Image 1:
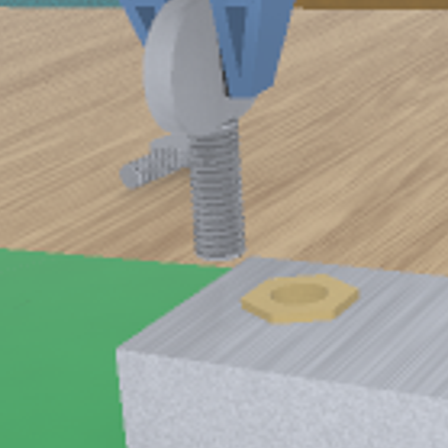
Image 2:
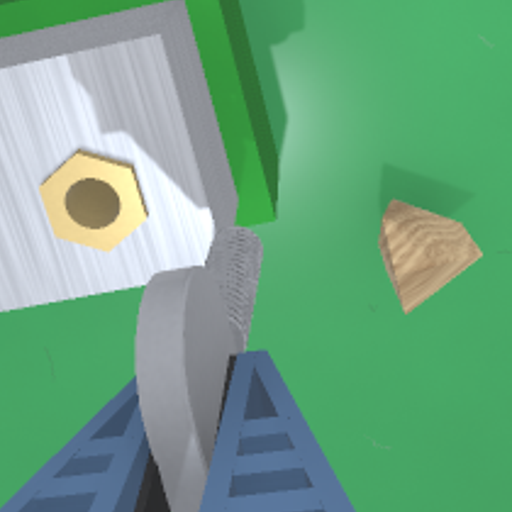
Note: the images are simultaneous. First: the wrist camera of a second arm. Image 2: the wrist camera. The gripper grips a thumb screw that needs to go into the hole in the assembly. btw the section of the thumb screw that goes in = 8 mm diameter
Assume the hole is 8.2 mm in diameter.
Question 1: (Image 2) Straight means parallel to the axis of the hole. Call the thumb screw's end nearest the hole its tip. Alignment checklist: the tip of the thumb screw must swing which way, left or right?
left
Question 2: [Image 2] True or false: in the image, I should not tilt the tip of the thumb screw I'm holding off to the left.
False
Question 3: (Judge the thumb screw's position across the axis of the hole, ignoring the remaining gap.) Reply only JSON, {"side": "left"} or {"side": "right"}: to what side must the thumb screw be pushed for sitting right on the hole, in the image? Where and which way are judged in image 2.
{"side": "left"}
